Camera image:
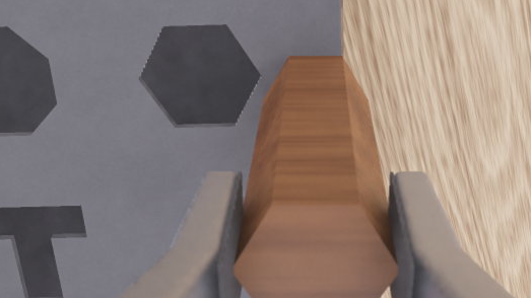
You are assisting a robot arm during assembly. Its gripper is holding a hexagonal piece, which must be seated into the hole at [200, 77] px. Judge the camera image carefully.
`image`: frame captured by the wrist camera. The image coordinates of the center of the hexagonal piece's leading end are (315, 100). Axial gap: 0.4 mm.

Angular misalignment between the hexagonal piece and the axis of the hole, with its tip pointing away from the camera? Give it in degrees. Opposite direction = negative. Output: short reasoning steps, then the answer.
Tip at (315, 100)
50 mm back along its center line: (315, 178)
If it were straight, that would be at (315, 182)
The difference has a component of 3.8 px nearer to the camera
At about 4.2 px/mm, that's 3.8 / 4.2 = 0.9 mm
Its rear end leans asin(0.9 / 50) = 1° that way, so its tip points further from the camera
Final answer: +1
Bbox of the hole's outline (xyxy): [141, 24, 258, 127]
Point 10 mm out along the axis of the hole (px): (194, 90)
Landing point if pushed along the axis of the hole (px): (315, 99)
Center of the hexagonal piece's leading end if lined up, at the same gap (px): (199, 78)
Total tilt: 1°
